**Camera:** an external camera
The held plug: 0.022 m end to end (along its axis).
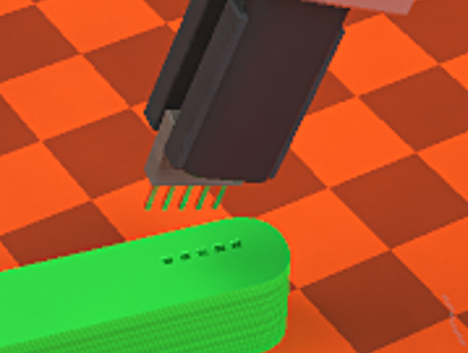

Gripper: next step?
Swing the held plug's upper end 17.2 deg left, pivoting on its bottom. Shift the held plug 4.2 mm right. Then guide it straight in.
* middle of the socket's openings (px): [202, 251]
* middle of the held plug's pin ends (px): [180, 208]
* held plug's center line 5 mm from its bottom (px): [188, 188]
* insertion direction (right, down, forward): [0.01, 0.64, 0.77]
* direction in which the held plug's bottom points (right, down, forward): [-0.29, 0.61, 0.74]
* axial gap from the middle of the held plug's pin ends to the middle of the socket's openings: 10.8 mm
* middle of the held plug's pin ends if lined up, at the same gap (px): [202, 208]
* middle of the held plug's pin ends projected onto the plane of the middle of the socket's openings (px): [180, 251]
